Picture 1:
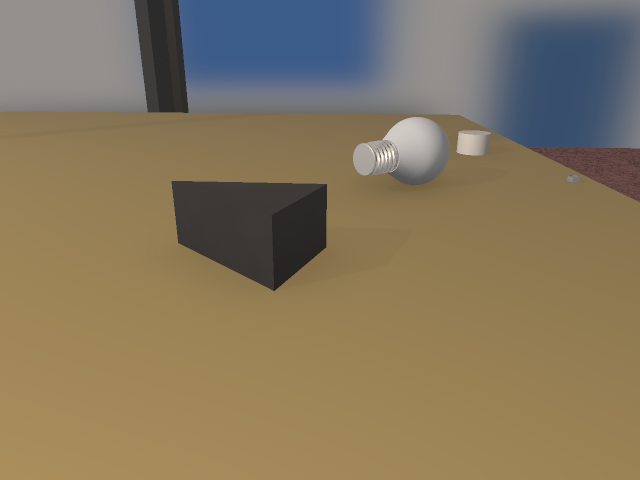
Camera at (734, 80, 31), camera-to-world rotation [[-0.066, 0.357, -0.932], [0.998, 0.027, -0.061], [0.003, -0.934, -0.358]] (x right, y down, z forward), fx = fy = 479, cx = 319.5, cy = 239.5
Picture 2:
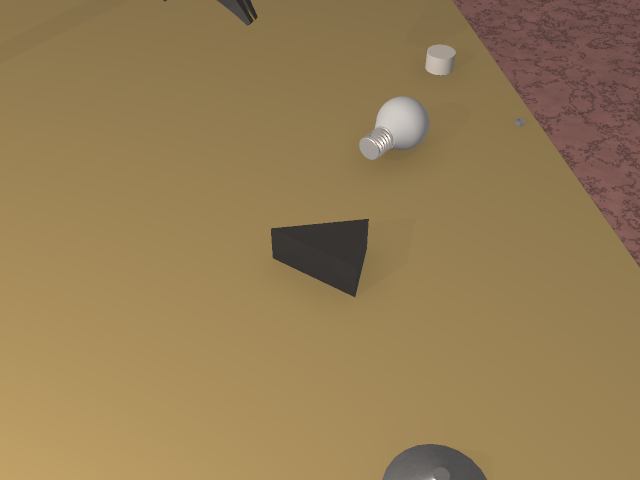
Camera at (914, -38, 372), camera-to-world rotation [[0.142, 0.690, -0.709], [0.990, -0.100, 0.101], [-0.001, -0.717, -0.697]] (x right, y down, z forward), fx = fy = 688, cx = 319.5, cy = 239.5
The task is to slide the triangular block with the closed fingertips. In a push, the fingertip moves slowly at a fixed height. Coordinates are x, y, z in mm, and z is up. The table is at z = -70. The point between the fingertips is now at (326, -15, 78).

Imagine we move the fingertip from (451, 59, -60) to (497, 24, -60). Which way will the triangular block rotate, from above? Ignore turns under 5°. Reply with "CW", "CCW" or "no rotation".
CCW
